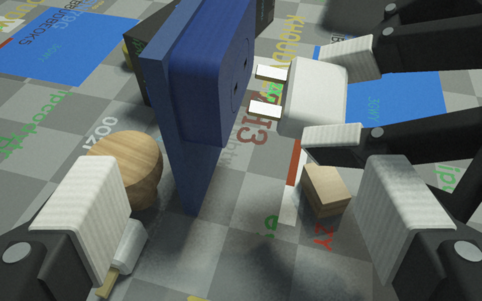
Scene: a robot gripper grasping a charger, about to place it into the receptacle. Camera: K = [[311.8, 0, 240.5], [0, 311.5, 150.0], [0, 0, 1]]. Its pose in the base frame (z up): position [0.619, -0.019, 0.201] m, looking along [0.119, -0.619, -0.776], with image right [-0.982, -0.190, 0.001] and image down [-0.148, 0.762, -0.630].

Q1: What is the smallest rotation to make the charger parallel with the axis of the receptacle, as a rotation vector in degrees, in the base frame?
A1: [0, 8, -5]
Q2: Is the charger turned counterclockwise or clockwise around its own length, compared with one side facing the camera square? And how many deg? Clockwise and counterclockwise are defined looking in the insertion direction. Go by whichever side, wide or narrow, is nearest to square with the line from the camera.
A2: 34° clockwise
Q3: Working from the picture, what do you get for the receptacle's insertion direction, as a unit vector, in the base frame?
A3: [1.00, -0.05, 0.00]
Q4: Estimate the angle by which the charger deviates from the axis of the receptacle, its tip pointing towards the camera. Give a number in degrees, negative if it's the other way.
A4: +9
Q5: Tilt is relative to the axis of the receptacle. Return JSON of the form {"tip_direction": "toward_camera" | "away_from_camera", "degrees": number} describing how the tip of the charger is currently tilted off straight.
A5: {"tip_direction": "toward_camera", "degrees": 9}
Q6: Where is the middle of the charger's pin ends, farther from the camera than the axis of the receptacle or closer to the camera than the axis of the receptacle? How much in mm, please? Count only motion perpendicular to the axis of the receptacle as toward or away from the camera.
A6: Can't tell exactly from this view: probably between 13.0 mm closer and 0.0 mm. I'd look again from closer, or from another side.
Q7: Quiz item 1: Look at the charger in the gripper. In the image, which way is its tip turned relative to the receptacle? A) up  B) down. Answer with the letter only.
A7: A
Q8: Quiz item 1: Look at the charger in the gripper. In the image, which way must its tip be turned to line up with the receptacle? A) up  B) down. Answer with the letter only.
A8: B
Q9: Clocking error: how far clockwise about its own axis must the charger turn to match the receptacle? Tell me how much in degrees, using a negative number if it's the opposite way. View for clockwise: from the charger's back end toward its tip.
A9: +16
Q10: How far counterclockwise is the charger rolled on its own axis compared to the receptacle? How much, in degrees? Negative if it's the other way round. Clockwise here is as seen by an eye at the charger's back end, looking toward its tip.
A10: +16
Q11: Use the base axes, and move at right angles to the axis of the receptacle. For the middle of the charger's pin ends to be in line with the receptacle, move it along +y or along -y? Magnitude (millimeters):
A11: 12.1 mm -y
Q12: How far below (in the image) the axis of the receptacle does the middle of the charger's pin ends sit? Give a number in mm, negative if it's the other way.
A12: +5.6
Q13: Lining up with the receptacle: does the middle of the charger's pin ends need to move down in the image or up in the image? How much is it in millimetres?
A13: 5.6 mm up
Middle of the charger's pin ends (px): [252, 88]
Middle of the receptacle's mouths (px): [240, 75]
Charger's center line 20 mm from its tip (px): [290, 97]
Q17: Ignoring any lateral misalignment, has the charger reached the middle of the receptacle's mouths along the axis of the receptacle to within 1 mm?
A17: No
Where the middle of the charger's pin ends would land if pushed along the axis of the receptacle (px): [235, 86]
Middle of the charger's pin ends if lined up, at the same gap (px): [256, 78]
